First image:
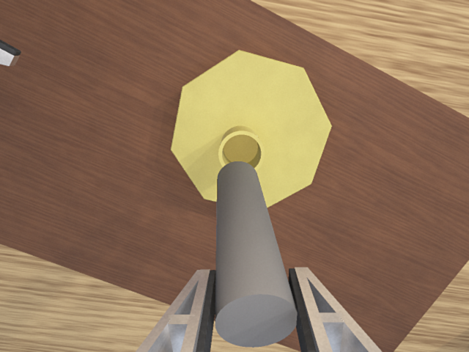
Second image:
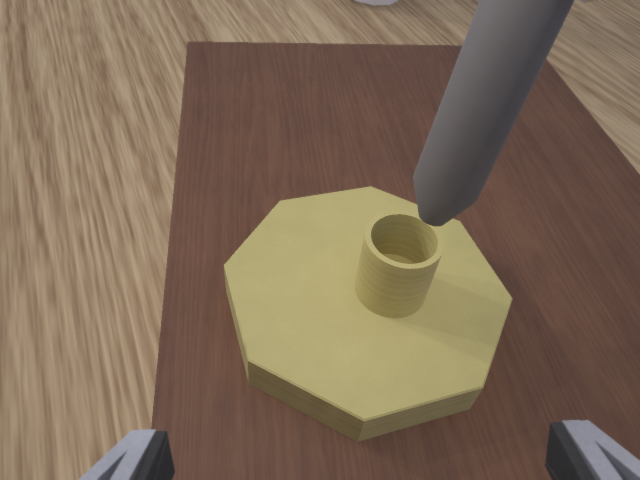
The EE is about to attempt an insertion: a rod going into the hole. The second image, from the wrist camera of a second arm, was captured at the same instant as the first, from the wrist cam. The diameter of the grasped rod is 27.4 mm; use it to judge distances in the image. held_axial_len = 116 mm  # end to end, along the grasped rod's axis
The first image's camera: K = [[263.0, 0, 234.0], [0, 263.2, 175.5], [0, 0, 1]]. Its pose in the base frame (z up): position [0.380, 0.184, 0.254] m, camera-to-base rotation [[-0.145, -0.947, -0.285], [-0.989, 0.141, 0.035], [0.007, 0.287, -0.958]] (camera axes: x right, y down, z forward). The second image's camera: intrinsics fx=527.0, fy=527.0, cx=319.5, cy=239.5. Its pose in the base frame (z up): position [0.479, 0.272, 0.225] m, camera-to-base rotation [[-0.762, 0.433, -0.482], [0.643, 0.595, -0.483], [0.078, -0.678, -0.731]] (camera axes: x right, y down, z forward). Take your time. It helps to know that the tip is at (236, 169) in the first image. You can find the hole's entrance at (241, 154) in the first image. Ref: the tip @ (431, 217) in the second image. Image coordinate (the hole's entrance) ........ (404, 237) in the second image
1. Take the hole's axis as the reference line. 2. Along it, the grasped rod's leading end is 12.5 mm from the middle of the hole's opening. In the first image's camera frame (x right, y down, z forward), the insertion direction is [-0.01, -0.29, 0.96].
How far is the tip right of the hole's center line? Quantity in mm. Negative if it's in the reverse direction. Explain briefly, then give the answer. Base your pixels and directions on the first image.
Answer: Tip at (236, 169), hole at (241, 154)
Gap along the axis ≈ 12.5 mm
Pushed straight in, it lands at (235, 165)
Its miss has a component of 5.6 px left
Scale that way ≈ 1.31 px/mm
Offset = 5.6 / 1.31 = 4.3 mm
Answer: -4.3
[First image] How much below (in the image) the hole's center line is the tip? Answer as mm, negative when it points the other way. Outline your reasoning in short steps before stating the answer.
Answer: Tip at (236, 169), hole at (241, 154)
Gap along the axis ≈ 12.5 mm
Pushed straight in, it lands at (235, 165)
Its miss has a component of 10.8 px down in the image
Scale that way ≈ 1.28 px/mm
Offset = 10.8 / 1.28 = 8.4 mm
Answer: 8.4
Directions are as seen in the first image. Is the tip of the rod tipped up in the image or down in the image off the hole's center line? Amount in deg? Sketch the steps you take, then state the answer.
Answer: Tip at (236, 169)
50 mm back along its center line: (241, 208)
If it were straight, that would be at (237, 193)
The difference has a component of 15.5 px down in the image
At about 1.7 px/mm, that's 15.5 / 1.7 = 9.1 mm
Its rear end leans asin(9.1 / 50) = 10° that way, so its tip points up in the image
Answer: 10 deg up
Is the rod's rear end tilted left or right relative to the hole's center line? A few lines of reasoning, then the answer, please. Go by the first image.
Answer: Tip at (236, 169)
50 mm back along its center line: (241, 208)
If it were straight, that would be at (237, 193)
The difference has a component of 4.1 px right
At about 1.83 px/mm, that's 4.1 / 1.83 = 2.2 mm
Its rear end leans asin(2.2 / 50) = 3° that way, so its tip points left
Answer: right
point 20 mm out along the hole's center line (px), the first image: (242, 160)
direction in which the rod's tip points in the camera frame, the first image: [-0.05, -0.46, 0.89]
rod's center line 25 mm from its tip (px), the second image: (453, 168)
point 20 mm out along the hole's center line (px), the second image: (413, 204)
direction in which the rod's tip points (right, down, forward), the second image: [-0.21, 0.76, 0.62]
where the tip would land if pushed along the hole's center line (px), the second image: (425, 237)
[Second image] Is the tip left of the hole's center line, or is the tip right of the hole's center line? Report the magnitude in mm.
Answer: 8.6 mm right
